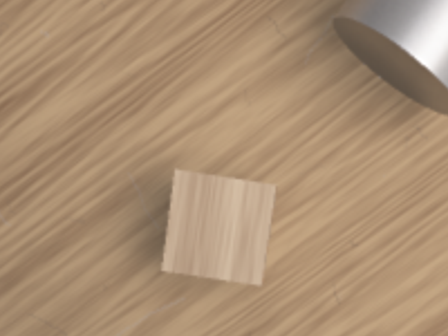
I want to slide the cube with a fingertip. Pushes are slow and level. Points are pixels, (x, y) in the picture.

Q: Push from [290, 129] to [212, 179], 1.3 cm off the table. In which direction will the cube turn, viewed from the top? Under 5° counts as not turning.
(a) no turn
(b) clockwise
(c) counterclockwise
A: c
